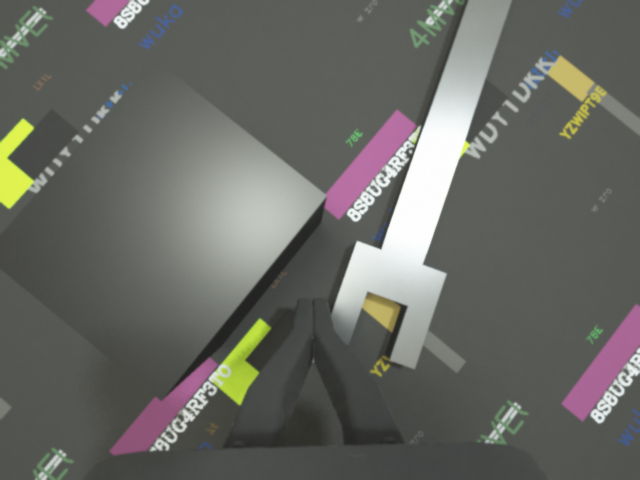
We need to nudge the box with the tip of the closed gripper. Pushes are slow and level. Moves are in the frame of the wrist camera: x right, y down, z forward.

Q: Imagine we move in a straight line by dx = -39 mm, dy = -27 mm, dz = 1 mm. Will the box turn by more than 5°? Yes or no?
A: No
